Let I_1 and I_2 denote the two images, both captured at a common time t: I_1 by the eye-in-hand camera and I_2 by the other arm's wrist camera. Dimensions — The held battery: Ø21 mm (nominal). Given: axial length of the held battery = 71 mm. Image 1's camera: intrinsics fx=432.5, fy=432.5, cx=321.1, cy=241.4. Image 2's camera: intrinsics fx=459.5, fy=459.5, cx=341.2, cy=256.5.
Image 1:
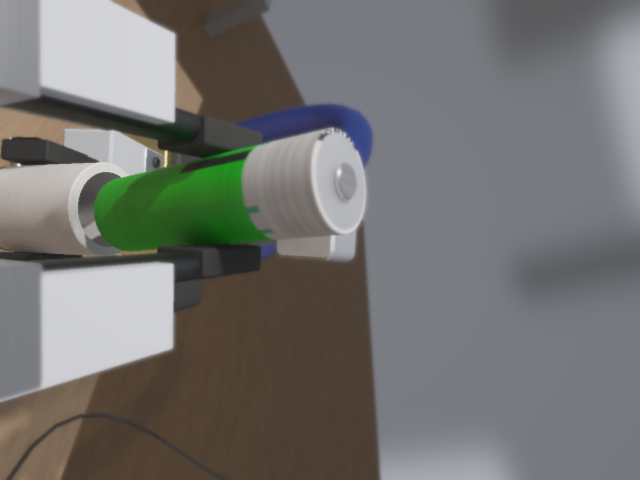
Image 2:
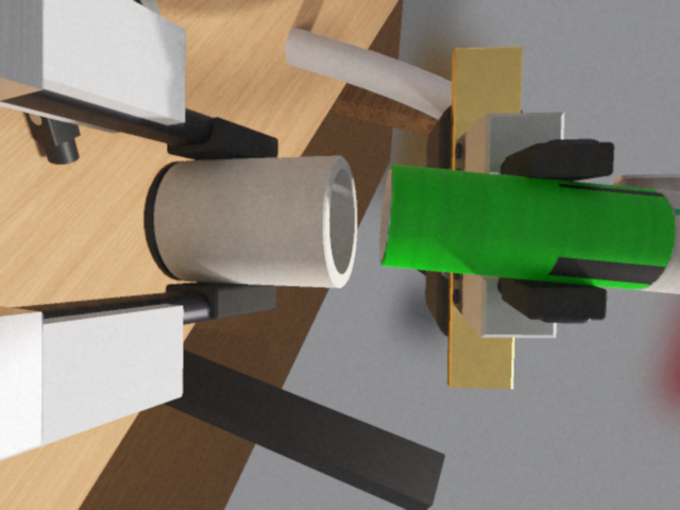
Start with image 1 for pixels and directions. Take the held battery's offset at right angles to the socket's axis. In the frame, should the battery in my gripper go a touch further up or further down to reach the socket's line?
up

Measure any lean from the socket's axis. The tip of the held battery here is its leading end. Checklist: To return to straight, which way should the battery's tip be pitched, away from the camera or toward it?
The tip should be pitched 13.8° toward the camera.

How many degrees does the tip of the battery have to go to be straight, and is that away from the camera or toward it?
13.8°, toward the camera

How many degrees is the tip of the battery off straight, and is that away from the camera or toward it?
13.8°, away from the camera

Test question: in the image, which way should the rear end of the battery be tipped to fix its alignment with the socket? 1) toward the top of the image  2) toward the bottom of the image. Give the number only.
2

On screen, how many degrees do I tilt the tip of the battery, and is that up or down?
5.8°, up

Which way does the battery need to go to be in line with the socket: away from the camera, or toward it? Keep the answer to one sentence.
It needs to go away from the camera.

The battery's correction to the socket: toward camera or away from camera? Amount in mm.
Away from camera, 1.5 mm.
